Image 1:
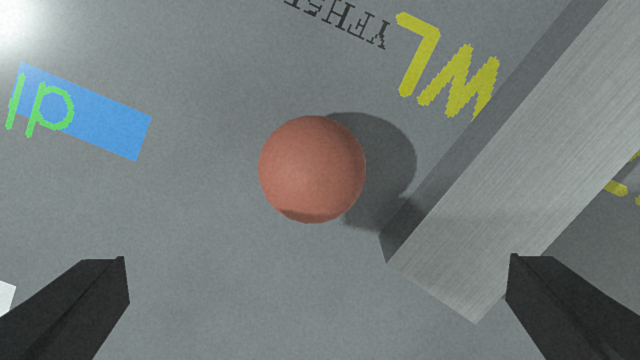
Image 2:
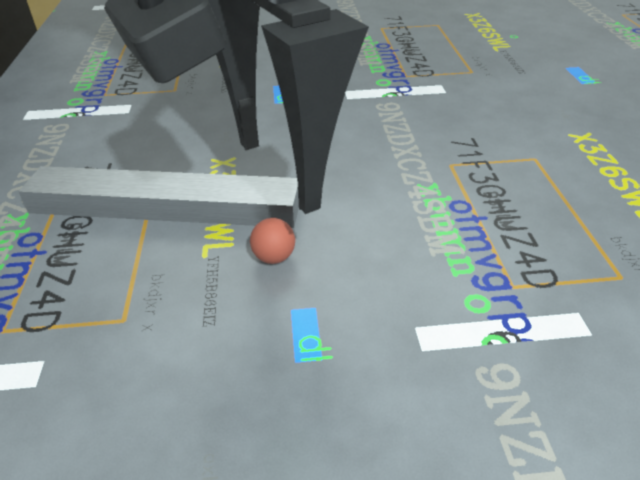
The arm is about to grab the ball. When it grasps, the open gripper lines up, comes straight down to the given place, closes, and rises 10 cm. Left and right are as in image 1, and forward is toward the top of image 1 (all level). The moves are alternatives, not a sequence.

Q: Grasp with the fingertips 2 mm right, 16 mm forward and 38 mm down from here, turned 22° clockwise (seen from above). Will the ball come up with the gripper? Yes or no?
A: No

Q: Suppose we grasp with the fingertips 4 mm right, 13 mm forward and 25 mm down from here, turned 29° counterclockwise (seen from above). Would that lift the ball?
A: No.

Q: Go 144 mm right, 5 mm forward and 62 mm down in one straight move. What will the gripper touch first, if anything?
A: The steel bar

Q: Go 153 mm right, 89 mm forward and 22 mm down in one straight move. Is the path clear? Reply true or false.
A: true

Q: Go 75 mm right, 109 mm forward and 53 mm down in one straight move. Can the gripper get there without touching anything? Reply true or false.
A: false
